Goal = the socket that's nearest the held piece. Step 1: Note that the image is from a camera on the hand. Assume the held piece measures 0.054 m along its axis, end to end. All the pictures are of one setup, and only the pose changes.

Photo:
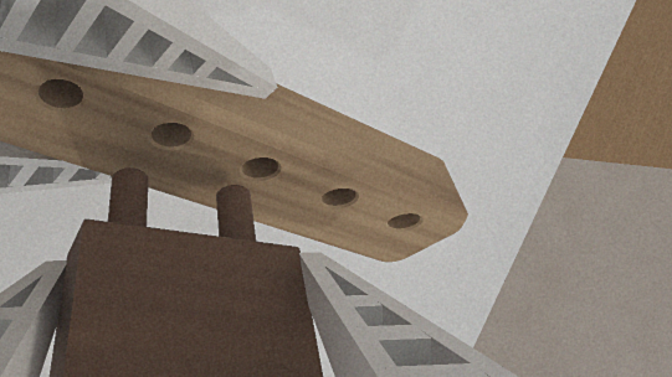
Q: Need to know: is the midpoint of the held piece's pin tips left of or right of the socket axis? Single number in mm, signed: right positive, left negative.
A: -7.7
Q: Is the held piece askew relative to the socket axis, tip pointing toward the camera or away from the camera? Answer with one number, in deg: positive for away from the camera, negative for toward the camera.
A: -2
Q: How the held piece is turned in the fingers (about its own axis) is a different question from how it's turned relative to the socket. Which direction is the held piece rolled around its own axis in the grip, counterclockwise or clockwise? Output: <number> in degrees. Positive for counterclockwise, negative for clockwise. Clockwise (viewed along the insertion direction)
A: -20
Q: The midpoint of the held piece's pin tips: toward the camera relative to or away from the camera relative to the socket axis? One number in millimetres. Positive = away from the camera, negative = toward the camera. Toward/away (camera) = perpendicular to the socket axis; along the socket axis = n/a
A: 4.8
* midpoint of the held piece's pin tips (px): (183, 184)

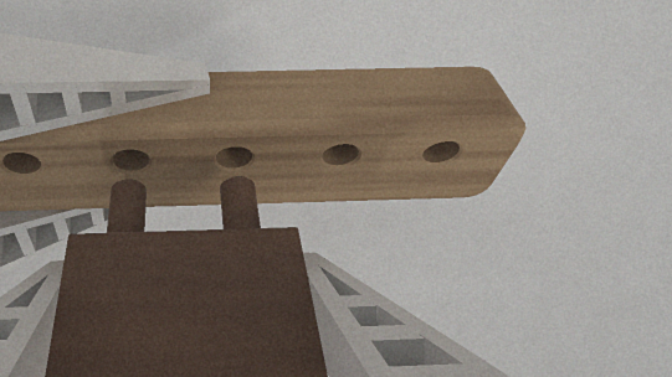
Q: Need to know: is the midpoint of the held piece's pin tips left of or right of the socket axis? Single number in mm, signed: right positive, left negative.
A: 0.0
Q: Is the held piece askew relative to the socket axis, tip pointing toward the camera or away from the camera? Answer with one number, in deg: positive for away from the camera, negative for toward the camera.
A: 0
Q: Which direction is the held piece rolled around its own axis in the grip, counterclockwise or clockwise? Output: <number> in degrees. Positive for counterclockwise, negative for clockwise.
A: 0
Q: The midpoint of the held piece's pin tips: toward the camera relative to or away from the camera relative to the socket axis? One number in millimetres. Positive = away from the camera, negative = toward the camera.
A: 0.0
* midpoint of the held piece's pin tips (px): (183, 186)
